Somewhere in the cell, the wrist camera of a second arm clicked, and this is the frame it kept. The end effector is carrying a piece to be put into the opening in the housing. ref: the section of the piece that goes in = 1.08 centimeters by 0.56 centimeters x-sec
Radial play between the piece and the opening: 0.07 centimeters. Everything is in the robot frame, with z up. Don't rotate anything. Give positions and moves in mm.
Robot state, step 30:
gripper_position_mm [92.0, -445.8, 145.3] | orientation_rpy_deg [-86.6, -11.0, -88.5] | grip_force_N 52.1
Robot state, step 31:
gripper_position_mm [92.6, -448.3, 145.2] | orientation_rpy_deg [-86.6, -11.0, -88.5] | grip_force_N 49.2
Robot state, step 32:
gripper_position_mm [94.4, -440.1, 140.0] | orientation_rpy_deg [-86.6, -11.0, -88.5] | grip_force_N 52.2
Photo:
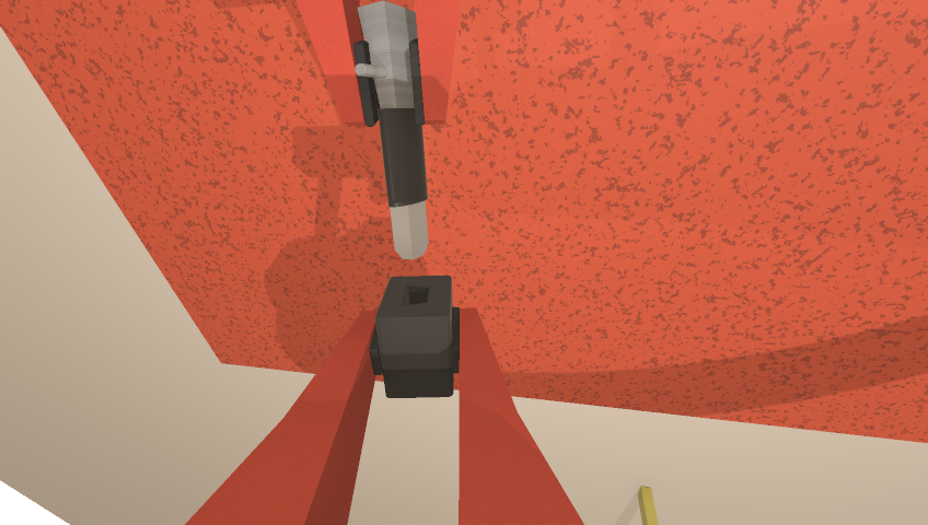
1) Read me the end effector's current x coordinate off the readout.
94.4 mm
